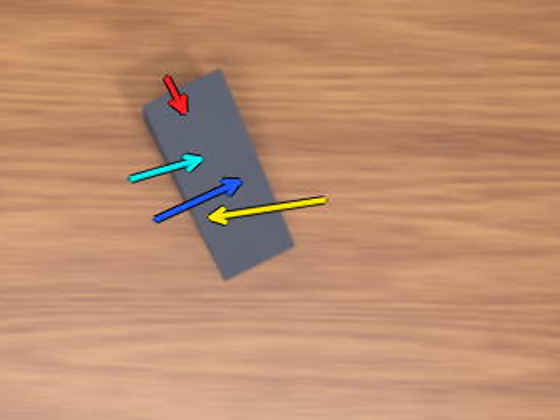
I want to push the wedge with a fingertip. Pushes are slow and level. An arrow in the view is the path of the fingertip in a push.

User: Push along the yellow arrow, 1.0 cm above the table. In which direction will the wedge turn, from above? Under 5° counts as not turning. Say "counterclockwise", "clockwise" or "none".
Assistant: clockwise

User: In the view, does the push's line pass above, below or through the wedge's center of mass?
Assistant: Below it

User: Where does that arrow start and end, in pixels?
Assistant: From (323, 200) to (211, 217)
